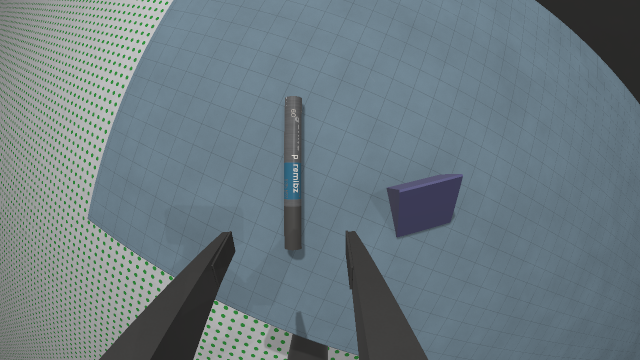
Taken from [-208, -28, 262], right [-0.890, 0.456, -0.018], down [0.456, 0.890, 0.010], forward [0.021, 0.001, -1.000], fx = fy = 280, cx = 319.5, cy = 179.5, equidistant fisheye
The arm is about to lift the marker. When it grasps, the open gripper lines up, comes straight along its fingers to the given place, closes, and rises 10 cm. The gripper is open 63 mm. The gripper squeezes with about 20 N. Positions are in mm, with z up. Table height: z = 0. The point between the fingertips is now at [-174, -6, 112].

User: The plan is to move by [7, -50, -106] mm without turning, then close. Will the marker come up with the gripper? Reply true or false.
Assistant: true
